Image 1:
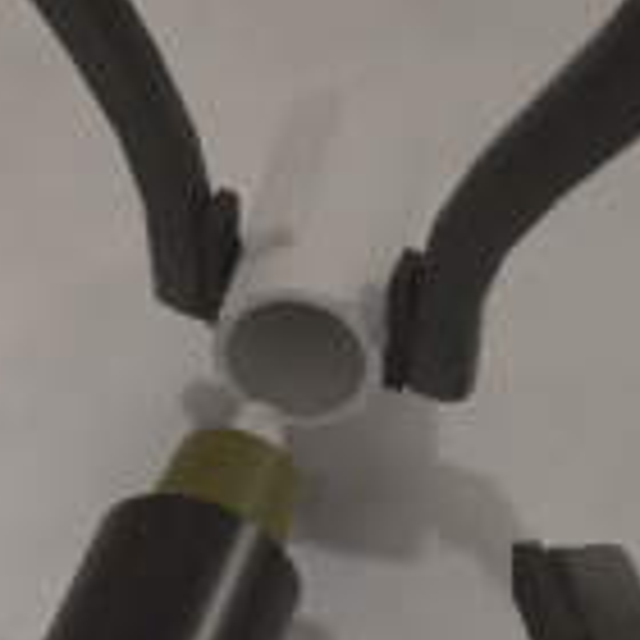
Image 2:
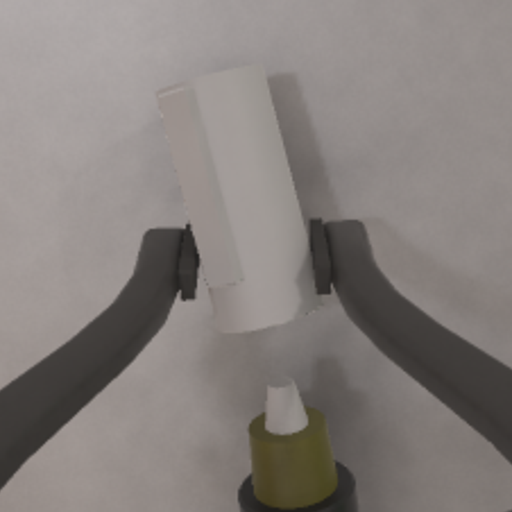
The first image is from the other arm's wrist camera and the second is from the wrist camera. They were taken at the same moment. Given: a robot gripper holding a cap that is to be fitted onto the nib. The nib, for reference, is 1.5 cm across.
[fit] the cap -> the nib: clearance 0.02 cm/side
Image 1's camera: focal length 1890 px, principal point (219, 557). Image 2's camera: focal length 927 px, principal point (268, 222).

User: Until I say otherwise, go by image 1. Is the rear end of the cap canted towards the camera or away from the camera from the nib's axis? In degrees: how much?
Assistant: Away, 11°

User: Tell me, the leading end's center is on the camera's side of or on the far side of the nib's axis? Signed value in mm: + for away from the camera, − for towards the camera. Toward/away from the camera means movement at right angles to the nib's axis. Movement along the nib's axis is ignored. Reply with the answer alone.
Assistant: 2

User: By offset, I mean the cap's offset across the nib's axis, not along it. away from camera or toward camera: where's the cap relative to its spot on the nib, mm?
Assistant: away from camera, 2 mm

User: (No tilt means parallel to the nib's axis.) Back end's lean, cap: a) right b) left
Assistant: b
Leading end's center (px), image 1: (294, 360)
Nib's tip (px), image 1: (263, 417)
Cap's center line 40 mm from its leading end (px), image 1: (351, 167)
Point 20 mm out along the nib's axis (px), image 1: (320, 287)
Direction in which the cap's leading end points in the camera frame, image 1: [-0.20, 0.67, -0.72]
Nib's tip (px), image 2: (280, 382)
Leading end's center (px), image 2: (271, 316)
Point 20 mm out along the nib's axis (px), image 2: (264, 271)
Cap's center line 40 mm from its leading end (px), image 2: (211, 86)
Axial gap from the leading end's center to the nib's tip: 11 mm
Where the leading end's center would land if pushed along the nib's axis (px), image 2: (280, 375)
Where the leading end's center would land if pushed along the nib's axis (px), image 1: (262, 434)

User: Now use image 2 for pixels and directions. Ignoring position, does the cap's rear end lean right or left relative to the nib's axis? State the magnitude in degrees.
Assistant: Left, 6°

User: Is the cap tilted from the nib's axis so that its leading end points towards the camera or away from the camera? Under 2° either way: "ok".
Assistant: Towards

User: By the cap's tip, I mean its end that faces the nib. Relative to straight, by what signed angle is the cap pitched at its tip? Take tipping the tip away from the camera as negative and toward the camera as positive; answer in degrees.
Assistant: +10°
